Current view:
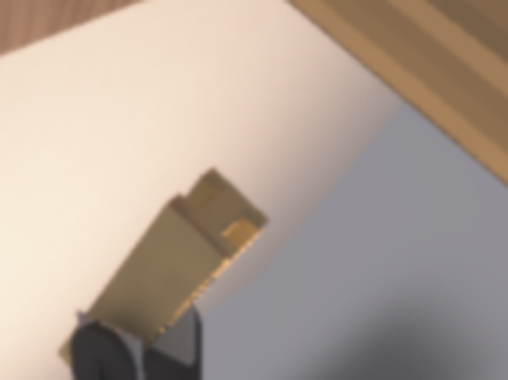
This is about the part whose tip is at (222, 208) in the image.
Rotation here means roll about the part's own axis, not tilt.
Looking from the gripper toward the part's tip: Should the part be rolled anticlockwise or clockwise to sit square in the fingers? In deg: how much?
7 degrees anticlockwise

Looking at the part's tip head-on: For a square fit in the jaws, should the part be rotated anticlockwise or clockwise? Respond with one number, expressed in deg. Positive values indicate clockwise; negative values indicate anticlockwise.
7

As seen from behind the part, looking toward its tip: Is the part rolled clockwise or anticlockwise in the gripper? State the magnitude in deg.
7 degrees clockwise
